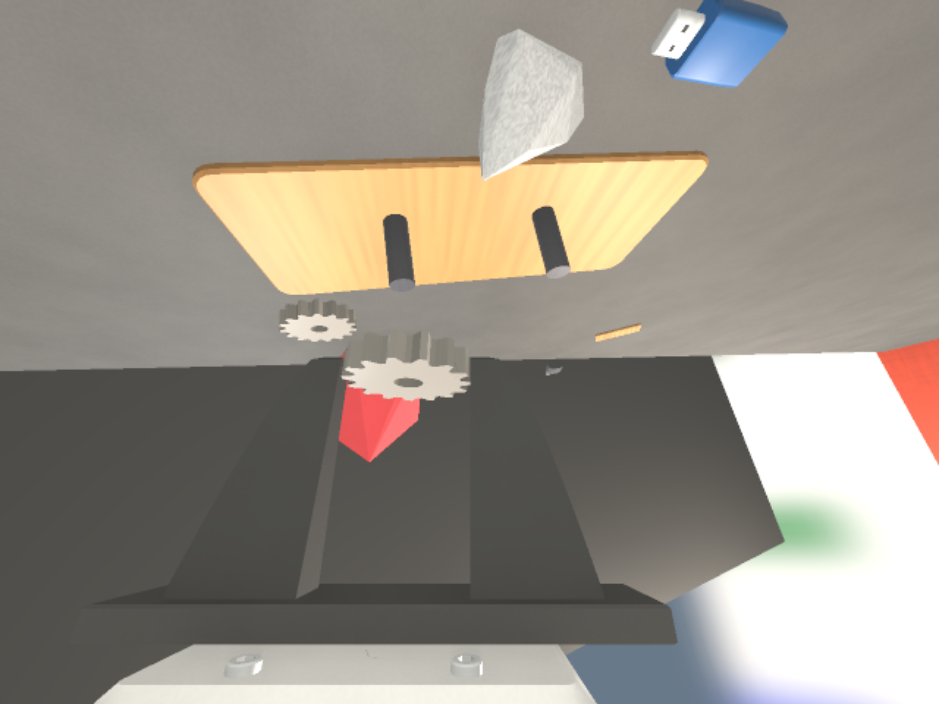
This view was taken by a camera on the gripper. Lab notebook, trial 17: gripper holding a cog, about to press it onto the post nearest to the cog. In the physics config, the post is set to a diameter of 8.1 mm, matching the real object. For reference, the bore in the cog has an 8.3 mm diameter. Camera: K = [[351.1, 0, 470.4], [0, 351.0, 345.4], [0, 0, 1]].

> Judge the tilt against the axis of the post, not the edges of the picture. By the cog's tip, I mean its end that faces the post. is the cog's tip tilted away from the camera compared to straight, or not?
yes
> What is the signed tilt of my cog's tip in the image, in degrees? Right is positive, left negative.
9.9°
